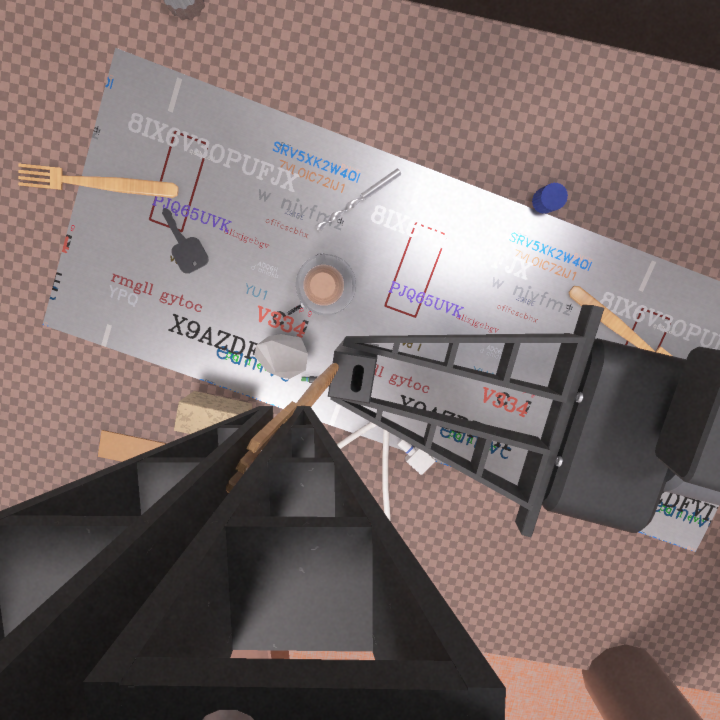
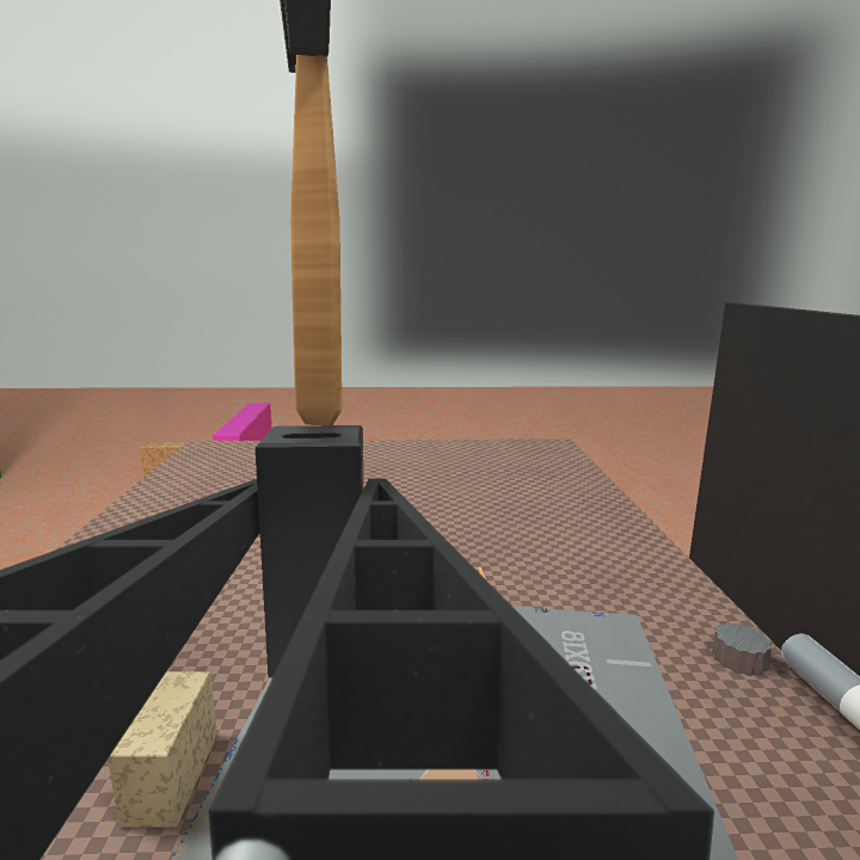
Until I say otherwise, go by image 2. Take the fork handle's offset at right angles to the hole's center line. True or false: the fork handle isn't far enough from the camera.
False
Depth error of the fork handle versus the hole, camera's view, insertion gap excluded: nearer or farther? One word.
farther
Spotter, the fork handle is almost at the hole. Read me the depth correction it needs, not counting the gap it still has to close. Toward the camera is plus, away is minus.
+13.0 mm
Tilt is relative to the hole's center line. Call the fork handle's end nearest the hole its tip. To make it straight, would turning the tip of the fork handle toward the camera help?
No
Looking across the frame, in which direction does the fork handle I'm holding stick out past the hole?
To the right.
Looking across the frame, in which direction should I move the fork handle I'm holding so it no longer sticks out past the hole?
To the left.
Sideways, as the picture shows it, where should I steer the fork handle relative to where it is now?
Further left
